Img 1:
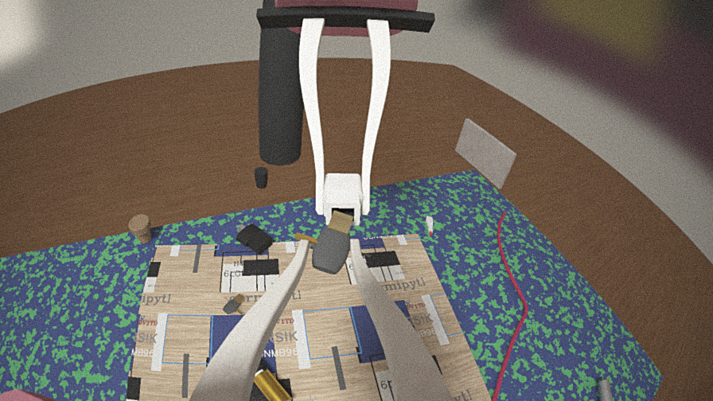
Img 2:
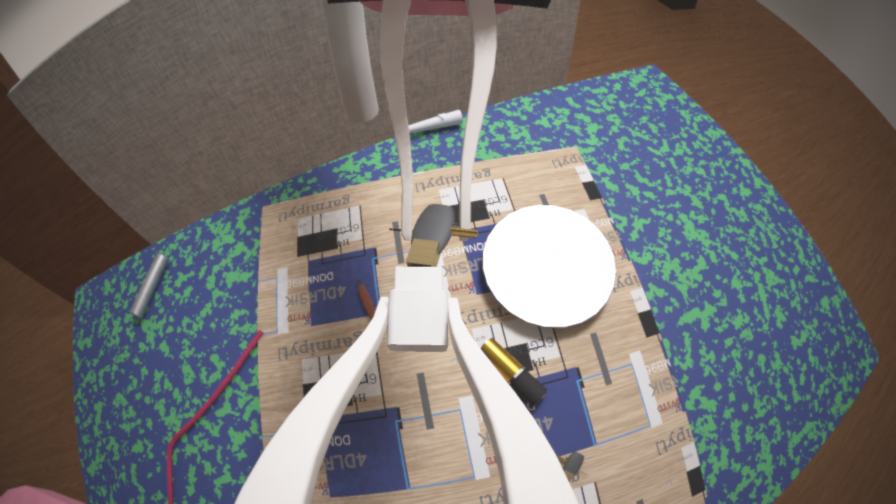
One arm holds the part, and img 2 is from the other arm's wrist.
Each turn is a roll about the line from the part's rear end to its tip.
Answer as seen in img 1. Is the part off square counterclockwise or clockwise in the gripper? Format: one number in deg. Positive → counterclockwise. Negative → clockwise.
-10.1
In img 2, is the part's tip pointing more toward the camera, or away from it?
Toward
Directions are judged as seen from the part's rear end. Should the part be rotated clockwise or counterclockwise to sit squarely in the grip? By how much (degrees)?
10.1° counterclockwise
